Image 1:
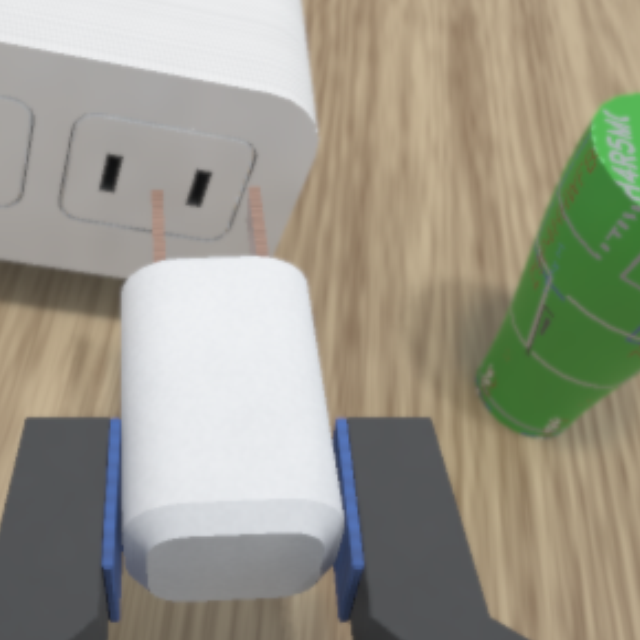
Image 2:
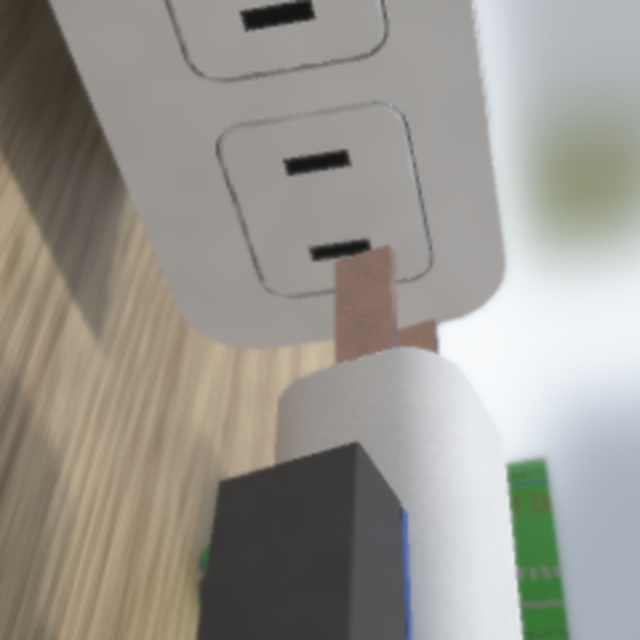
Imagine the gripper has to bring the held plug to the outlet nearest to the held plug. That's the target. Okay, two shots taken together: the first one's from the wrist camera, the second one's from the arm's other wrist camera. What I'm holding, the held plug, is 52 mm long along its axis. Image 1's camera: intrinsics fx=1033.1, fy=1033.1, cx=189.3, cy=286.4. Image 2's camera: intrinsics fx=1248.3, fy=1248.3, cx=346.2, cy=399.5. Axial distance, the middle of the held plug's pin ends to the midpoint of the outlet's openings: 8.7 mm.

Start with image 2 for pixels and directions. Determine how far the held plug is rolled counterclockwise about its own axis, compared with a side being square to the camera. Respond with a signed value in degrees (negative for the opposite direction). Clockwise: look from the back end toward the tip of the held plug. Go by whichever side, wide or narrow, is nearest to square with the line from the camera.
22

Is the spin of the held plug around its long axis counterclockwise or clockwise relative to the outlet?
Counterclockwise

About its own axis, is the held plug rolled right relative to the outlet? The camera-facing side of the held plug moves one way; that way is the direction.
No

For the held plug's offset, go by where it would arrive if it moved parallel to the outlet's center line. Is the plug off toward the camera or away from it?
away

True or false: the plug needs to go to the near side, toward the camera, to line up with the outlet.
True

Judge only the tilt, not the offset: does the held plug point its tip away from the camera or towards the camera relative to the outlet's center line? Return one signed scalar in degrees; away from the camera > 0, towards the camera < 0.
-3

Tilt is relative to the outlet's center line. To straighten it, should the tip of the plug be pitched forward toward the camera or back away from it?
The tip should be pitched back away from the camera.

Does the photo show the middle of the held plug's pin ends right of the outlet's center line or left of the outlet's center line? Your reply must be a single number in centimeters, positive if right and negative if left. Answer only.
0.6
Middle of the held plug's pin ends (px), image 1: (205, 203)
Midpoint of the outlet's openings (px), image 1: (155, 181)
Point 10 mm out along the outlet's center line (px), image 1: (153, 231)
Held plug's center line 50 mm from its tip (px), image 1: (233, 551)
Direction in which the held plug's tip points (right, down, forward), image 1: [-0.05, -0.76, 0.65]
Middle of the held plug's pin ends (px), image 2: (388, 292)
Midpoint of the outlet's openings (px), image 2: (329, 207)
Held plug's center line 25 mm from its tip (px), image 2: (393, 479)
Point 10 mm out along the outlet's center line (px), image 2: (328, 268)
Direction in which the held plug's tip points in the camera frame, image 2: [0.00, -0.78, 0.63]
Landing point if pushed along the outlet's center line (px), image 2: (386, 240)
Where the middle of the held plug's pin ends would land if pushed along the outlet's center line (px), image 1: (204, 159)

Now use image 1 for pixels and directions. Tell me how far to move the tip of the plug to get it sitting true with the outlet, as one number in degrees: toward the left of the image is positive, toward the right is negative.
-3°

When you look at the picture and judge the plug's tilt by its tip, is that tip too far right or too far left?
The tip is too far left.

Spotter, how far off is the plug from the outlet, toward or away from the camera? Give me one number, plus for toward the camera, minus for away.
+4 mm
